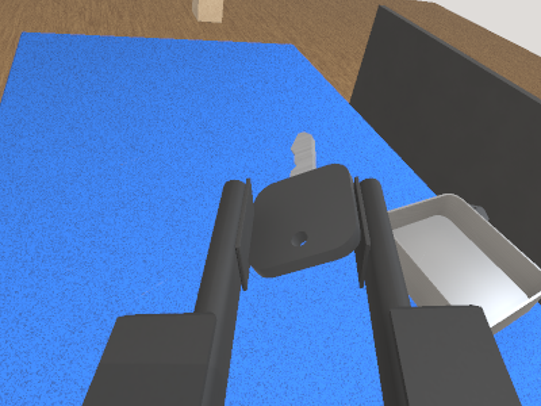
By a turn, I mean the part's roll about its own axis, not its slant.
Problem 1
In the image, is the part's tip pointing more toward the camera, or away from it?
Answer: Away
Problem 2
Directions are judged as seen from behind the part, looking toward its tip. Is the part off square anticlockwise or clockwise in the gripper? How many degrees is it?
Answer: 24° anticlockwise
